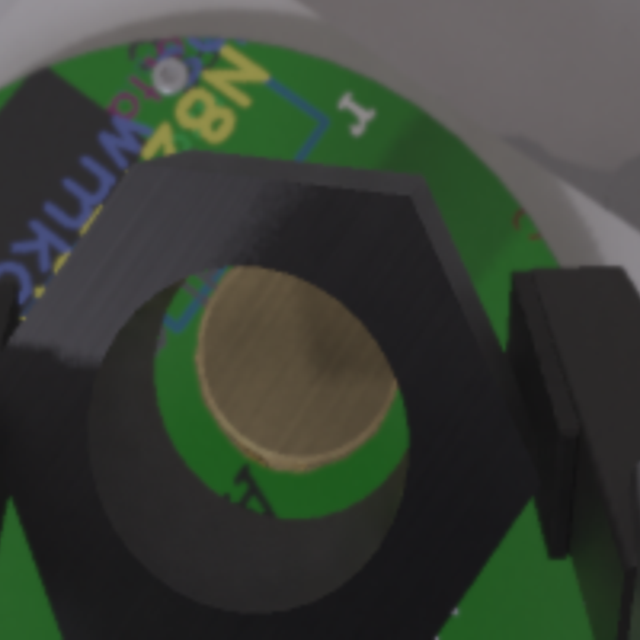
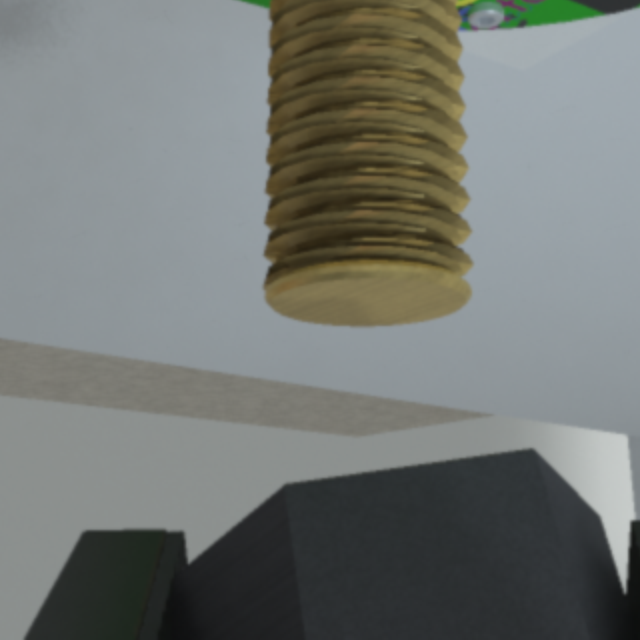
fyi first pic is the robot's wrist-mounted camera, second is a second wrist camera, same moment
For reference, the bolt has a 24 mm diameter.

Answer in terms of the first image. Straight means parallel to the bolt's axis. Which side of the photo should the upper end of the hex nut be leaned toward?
The right.

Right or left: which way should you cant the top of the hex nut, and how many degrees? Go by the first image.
Right, 10 degrees

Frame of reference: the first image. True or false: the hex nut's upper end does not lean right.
true

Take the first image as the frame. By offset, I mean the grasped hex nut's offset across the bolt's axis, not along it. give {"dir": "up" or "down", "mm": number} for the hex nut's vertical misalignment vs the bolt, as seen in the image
{"dir": "down", "mm": 4.5}

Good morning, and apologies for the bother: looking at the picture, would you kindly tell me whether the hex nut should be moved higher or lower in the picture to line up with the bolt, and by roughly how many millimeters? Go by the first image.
Higher, by 4.5 mm

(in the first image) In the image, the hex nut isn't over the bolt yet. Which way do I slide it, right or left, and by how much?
Right, 1.8 mm

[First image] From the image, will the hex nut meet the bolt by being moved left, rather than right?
No

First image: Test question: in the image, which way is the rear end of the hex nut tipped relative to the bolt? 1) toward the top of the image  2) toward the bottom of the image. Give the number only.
2

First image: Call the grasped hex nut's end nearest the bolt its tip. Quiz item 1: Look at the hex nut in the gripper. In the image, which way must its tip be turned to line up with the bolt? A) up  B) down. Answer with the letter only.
B
